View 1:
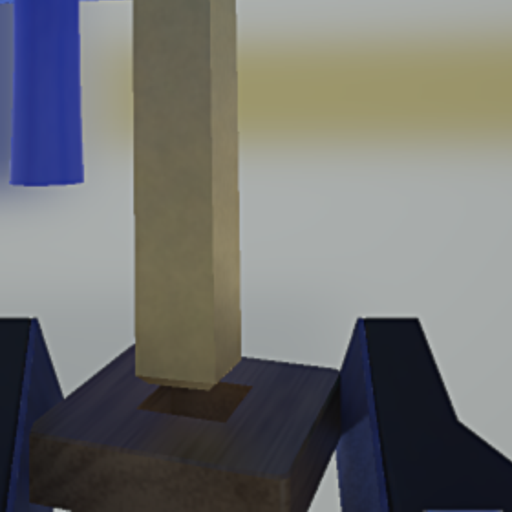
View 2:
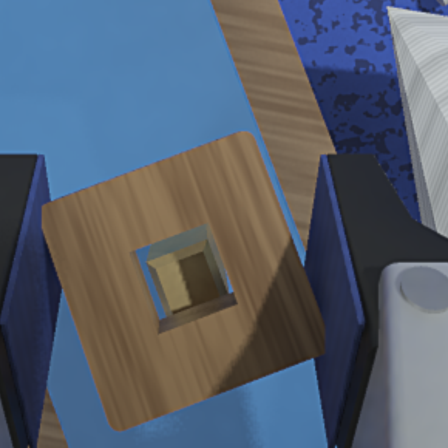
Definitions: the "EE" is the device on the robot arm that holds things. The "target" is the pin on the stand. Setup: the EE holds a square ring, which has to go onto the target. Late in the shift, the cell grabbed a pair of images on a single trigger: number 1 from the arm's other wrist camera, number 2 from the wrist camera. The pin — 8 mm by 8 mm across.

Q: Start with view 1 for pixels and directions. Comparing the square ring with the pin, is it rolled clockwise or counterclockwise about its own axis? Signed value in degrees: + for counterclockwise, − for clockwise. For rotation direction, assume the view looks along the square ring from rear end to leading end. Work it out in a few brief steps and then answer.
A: Across its leading end, its midline runs from (83, 380) to (320, 415)
Matched to the pin, that would run from (84, 380) to (320, 416)
So it's rolled about 0°
Answer: 0

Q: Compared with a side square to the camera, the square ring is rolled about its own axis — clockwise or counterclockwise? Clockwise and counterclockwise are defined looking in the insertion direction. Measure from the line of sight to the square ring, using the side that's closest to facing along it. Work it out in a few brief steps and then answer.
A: Across its leading end, its midline runs from (83, 380) to (320, 415)
Square to the camera, that would run from (70, 397) to (322, 396)
So it's rolled about 20° counterclockwise
Answer: Counterclockwise

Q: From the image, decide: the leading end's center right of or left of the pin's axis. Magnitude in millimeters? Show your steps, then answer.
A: Leading end at (196, 397), pin at (190, 377)
Gap along the axis ≈ 2.8 mm
Pushed straight on, it lands at (195, 369)
Its miss has a component of 6.1 px right
Scale that way ≈ 10.13 px/mm
Offset = 6.1 / 10.13 = 0.6 mm
Answer: Right, 0.6 mm

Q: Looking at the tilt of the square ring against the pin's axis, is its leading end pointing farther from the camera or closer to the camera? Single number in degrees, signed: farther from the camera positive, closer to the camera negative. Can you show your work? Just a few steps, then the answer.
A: Leading end at (196, 397)
10 mm back along its center line: (196, 496)
If it were straight, that would be at (197, 500)
The difference has a component of 3.4 px farther from the camera
At about 4.52 px/mm, that's 3.4 / 4.52 = 0.8 mm
Its rear end leans asin(0.8 / 10) = 5° that way, so its leading end points closer to the camera
Answer: -5

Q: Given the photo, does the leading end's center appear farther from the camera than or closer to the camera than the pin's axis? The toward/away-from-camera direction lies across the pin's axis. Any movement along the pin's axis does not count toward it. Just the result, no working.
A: Farther

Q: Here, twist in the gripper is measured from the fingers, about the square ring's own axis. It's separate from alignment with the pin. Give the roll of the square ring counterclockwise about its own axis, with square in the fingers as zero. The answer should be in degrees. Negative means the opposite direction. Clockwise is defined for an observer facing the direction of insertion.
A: +20

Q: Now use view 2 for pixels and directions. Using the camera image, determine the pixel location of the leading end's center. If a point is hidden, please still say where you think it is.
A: (183, 267)

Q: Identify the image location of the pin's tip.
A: (188, 283)

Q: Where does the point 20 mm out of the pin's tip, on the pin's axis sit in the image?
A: (187, 343)

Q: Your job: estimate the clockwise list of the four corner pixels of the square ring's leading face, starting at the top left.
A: (46, 202), (246, 128), (323, 334), (117, 412)

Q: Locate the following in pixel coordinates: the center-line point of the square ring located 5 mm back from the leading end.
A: (183, 275)

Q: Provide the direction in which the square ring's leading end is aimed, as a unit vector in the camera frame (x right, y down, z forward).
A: [0.00, 0.10, 0.99]

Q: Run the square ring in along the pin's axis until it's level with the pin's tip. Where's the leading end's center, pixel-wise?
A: (183, 261)
